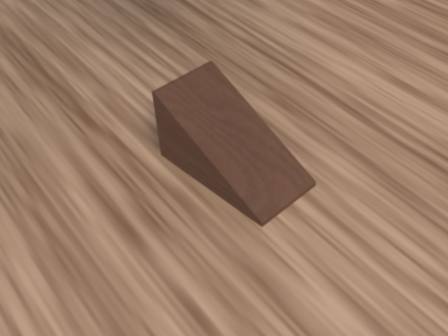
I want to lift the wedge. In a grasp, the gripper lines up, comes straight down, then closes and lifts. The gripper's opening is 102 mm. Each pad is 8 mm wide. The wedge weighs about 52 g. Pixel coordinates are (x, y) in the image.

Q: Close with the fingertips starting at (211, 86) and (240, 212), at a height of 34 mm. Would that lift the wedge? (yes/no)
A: no
